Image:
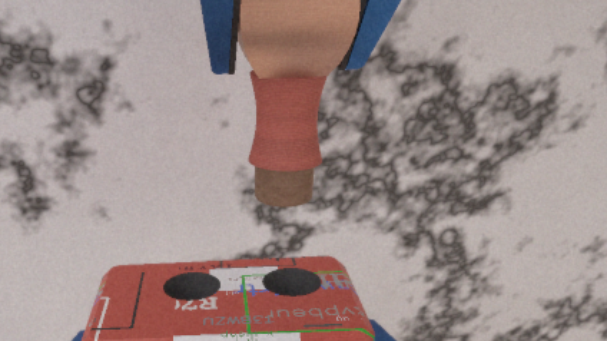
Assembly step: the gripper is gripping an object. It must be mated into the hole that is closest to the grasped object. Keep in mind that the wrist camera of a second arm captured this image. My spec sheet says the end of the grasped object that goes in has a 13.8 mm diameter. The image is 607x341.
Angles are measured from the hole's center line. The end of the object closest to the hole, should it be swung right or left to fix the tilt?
It should be swung right.

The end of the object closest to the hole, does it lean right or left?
It leans left.

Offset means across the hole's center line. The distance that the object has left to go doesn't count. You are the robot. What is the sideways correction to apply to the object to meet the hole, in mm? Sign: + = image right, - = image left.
+2.2 mm

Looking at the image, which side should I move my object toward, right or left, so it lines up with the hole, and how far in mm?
Right, 2.2 mm

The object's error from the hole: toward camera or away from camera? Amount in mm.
Toward camera, 5.6 mm.

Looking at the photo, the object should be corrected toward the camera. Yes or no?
No

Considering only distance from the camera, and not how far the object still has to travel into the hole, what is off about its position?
It is too close to the camera
